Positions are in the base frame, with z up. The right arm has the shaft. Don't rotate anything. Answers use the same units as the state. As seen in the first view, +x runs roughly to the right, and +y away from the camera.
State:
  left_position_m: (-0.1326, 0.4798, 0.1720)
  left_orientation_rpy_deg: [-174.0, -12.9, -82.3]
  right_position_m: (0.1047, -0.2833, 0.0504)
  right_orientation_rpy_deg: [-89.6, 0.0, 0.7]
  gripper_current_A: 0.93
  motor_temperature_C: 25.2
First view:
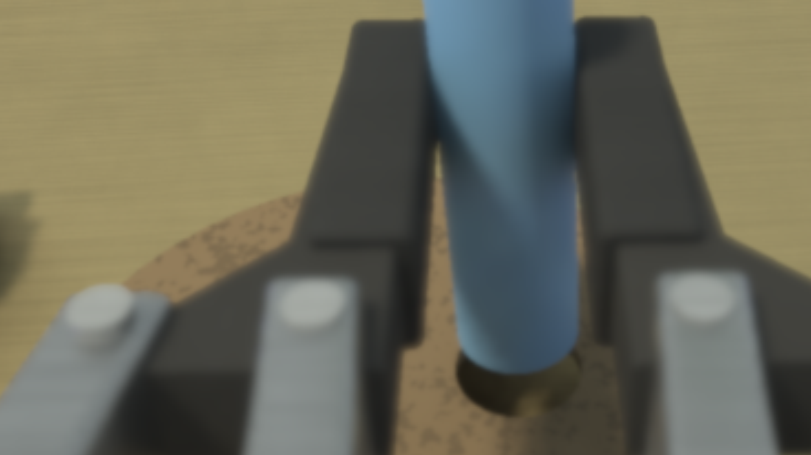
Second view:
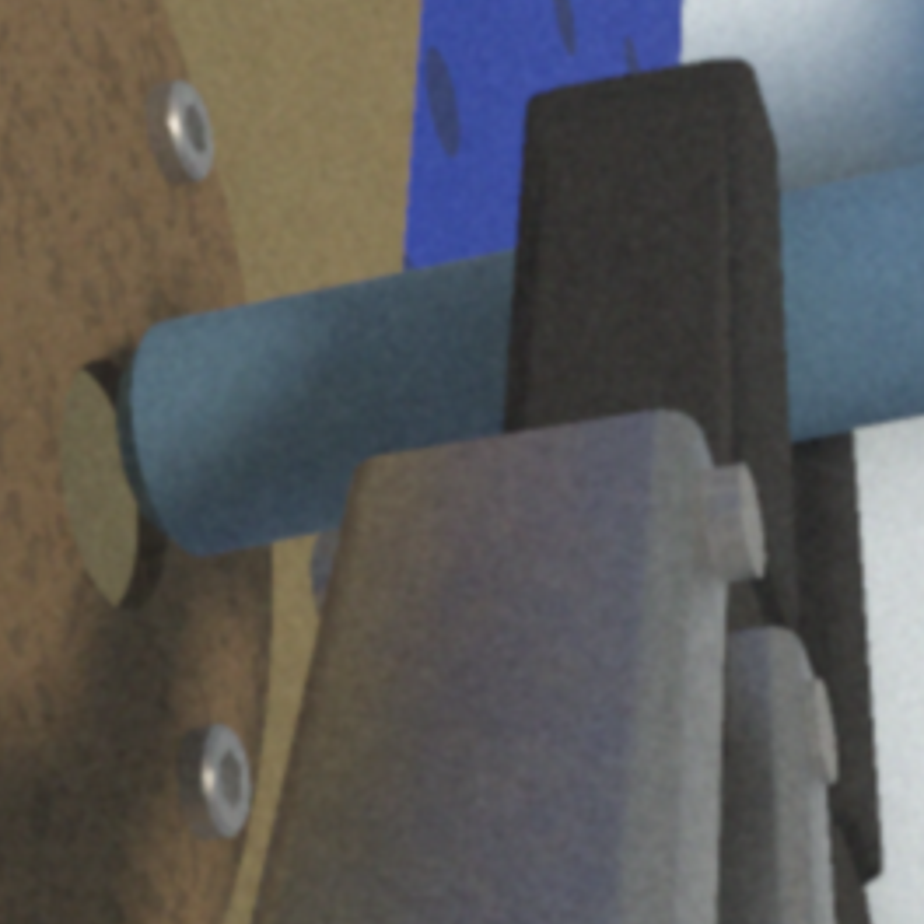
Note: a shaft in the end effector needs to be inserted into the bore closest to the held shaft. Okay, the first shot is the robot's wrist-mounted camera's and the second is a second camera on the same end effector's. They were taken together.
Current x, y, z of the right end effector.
(0.1047, -0.2833, 0.0504)
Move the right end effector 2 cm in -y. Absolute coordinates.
(0.1047, -0.3033, 0.0504)
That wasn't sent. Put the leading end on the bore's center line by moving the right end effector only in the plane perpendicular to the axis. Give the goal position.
(0.1047, -0.2860, 0.0504)
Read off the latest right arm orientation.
[-89.6, 0.0, 0.7]
